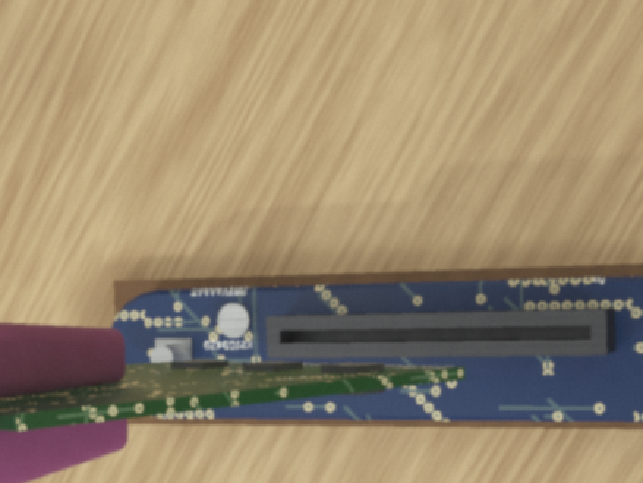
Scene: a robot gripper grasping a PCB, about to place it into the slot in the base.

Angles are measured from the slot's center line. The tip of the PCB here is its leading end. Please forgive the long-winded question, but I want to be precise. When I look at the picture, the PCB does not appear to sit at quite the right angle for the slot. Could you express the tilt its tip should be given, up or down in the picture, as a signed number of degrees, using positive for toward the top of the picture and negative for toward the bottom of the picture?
+3°
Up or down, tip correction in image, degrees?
Up 3°
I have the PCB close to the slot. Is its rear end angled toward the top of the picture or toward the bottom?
Top
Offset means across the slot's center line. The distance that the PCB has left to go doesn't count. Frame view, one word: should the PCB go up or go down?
up
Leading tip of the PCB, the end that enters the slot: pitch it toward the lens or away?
Away
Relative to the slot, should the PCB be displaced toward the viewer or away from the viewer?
Toward the viewer
